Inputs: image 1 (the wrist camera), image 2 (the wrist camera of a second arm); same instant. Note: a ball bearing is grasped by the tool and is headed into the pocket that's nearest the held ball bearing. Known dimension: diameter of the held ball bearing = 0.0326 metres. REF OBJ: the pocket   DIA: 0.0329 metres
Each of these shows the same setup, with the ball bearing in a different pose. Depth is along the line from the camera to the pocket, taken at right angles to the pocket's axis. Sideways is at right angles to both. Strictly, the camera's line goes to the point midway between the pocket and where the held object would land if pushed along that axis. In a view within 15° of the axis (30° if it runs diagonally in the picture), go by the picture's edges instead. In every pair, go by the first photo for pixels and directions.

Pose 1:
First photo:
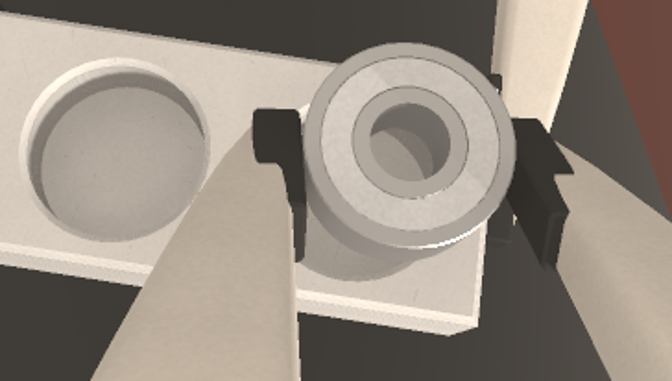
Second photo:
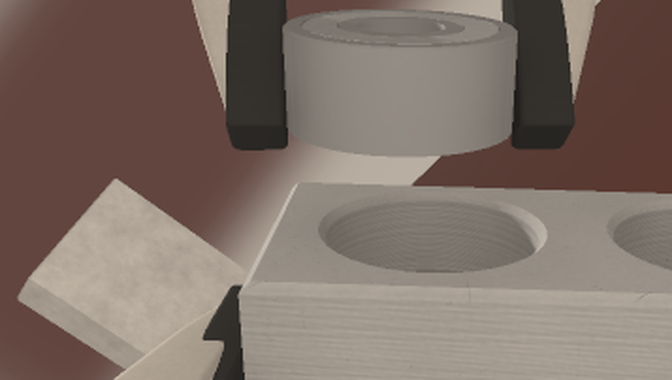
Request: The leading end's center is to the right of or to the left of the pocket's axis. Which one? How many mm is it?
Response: Right, 5.2 mm
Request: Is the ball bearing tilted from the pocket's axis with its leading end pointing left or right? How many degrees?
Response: 0°
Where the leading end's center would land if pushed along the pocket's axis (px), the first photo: (382, 185)

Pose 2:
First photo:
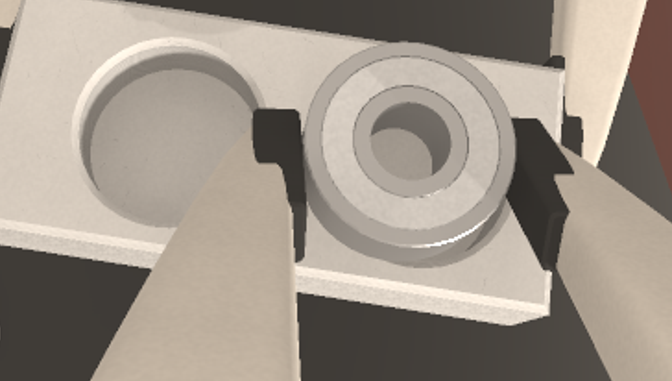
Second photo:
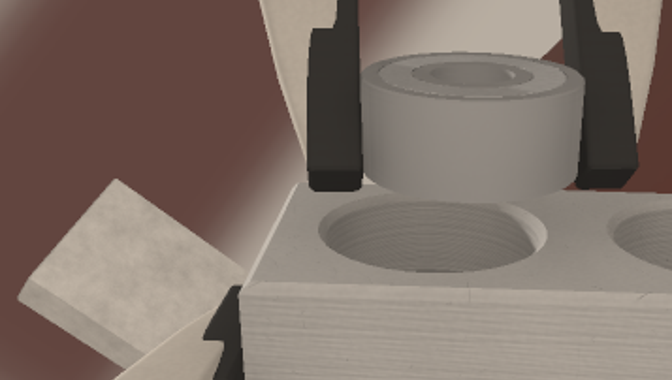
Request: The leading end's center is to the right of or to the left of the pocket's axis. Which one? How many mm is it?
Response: Left, 5.6 mm
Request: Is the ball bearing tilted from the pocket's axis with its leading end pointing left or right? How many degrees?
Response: Left, 1°
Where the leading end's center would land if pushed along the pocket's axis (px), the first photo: (387, 176)

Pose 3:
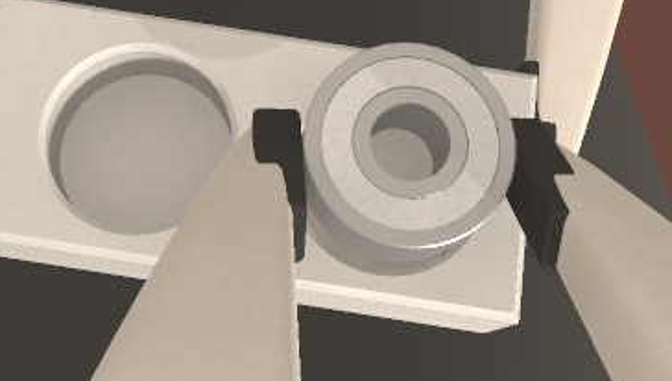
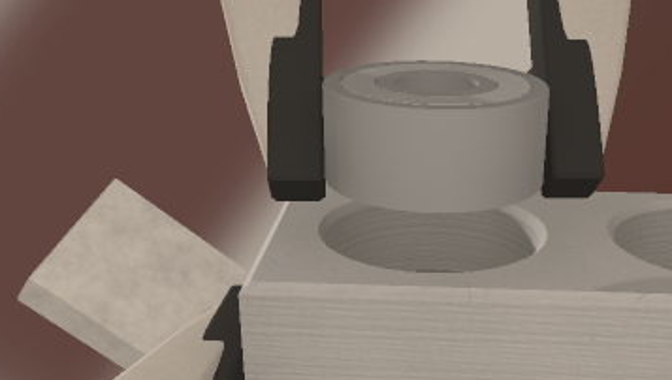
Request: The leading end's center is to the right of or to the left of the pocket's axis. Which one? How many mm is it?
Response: 0.0 mm
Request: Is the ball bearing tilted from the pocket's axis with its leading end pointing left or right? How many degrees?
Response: 0°
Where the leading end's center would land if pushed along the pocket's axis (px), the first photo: (388, 175)

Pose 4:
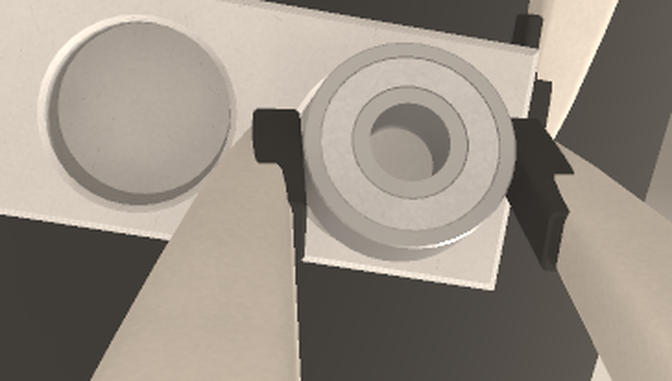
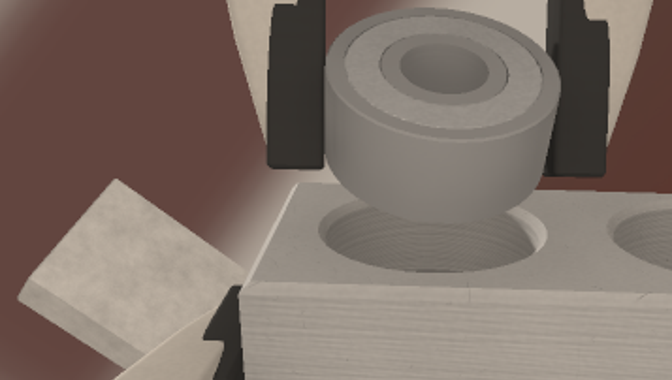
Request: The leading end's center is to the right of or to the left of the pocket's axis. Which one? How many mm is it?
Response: 0.0 mm
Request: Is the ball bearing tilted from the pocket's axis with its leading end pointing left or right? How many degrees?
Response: Right, 1°
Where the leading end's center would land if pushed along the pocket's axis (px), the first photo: (383, 155)

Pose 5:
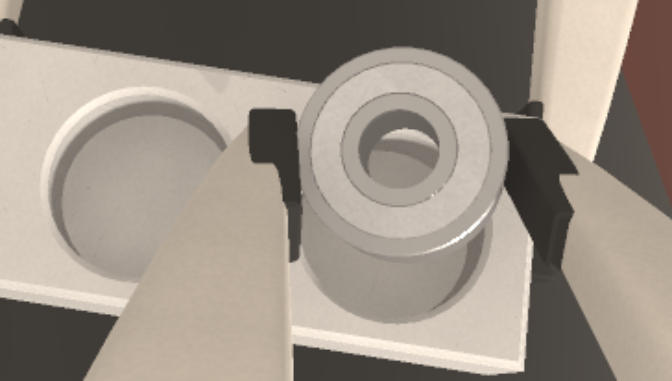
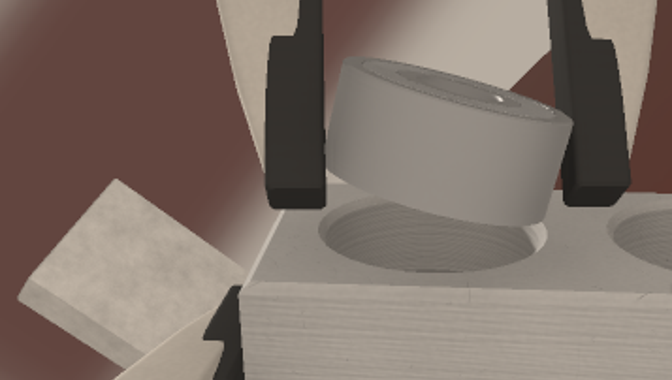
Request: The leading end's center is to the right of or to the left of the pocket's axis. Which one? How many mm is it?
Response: Right, 1.0 mm
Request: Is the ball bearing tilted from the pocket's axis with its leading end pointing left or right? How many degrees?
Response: Right, 14°
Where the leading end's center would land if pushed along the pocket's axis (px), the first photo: (396, 177)

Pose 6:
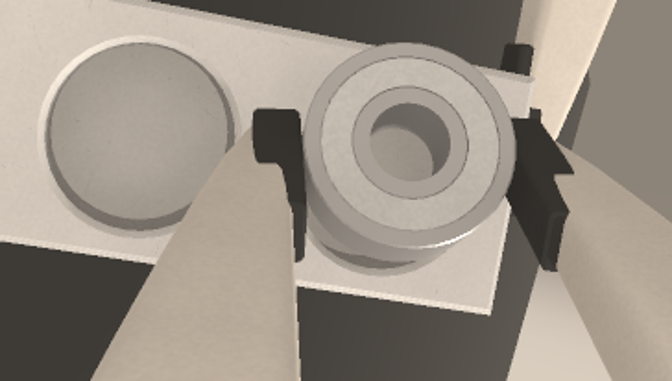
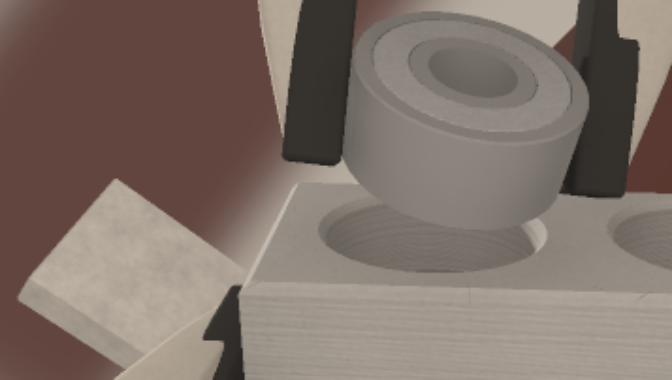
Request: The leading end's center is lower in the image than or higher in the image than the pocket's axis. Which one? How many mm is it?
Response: Higher, 3.2 mm
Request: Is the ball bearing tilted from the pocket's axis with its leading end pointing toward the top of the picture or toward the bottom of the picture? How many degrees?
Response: Down, 16°
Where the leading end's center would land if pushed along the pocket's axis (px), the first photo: (376, 157)
